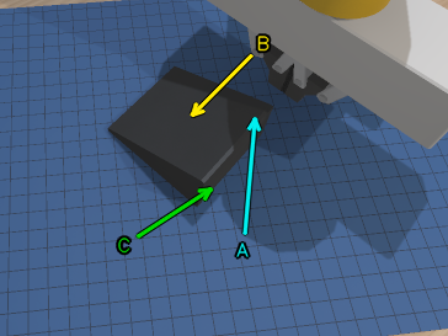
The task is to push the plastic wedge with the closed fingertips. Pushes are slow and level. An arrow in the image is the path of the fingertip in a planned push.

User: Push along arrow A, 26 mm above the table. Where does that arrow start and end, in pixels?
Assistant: From (245, 233) to (254, 119)

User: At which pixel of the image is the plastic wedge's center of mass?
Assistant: (199, 133)

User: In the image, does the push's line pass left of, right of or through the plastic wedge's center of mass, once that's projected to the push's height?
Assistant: Right of it

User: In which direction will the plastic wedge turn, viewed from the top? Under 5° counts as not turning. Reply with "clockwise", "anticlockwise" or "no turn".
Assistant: anticlockwise
